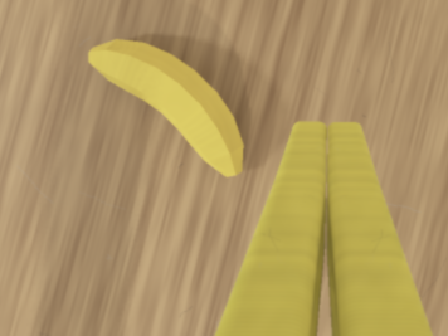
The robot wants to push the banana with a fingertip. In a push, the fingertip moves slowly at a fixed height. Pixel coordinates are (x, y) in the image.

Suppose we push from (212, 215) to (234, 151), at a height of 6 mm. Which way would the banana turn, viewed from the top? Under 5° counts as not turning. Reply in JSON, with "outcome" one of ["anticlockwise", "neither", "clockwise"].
{"outcome": "anticlockwise"}
